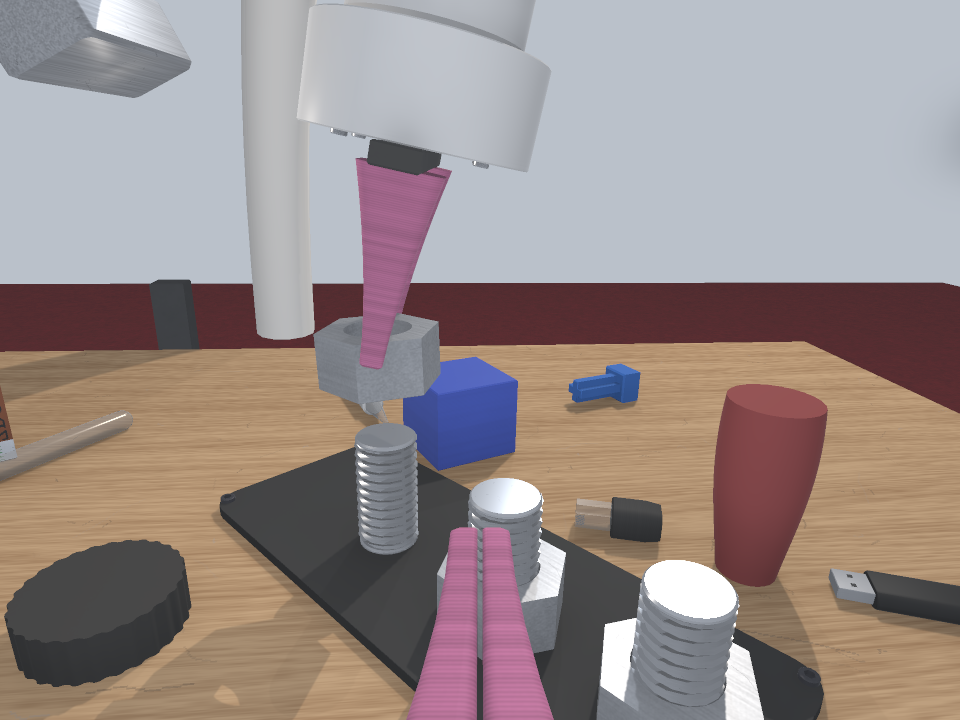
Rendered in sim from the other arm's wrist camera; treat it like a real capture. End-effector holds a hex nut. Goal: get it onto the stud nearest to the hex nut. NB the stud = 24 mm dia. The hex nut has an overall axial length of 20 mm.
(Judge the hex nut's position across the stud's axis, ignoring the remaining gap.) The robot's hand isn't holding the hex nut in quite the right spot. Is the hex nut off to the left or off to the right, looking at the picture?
It's off to the left.
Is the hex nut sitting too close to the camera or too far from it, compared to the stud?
Too close
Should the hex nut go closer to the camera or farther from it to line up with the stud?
Farther
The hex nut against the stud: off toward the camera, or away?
toward the camera
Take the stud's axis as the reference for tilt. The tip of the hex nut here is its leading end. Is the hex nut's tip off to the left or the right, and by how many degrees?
The right, 2°
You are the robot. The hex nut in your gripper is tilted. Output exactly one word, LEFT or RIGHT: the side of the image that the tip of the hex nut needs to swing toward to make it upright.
LEFT
